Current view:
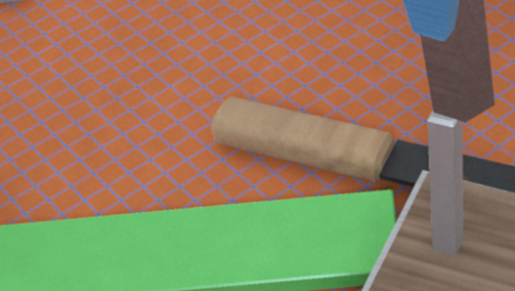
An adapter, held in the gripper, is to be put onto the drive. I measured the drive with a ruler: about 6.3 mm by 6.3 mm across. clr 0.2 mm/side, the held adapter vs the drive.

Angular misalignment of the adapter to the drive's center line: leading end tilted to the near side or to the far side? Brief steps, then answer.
If it were straight, the adapter would be seen about 47° from end-on
It's seen about 40° from end-on
Its upper end leans 47 - 40 = 7° to the near side, so its leading end points to the far side
Final answer: Far side

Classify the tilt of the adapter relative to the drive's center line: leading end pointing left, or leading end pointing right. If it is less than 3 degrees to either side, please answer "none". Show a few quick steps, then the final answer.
Leading end at (462, 96)
10 mm back along its center line: (457, 62)
If it were straight, that would be at (462, 57)
The difference has a component of 4.4 px left
At about 5.27 px/mm, that's 4.4 / 5.27 = 0.8 mm
Its upper end leans asin(0.8 / 10) = 5° that way, so its leading end points right
Final answer: Right

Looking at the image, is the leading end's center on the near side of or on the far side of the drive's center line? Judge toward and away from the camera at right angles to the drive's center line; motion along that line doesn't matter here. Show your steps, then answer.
Leading end at (462, 96), drive at (444, 112)
Gap along the axis ≈ 24.9 mm
Pushed straight on, it lands at (463, 183)
Its miss has a component of 70.9 px to the near side
Scale that way ≈ 3.24 px/mm
Offset = 70.9 / 3.24 = 21.9 mm
Final answer: Near side

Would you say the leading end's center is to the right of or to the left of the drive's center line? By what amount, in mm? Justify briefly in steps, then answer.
Leading end at (462, 96), drive at (444, 112)
Gap along the axis ≈ 24.9 mm
Pushed straight on, it lands at (463, 183)
Its miss has a component of 17.3 px right
Scale that way ≈ 4.6 px/mm
Offset = 17.3 / 4.6 = 3.8 mm
Final answer: 3.8 mm right

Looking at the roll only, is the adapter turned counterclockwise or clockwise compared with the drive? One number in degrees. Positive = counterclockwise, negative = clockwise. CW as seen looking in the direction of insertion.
-6

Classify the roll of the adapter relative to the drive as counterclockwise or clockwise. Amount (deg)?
6 degrees clockwise
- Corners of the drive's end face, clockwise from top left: (437, 102), (459, 107), (452, 122), (429, 117)
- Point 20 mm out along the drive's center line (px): (443, 44)
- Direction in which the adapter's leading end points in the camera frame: [0.16, 0.64, 0.75]
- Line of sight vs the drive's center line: 47 degrees
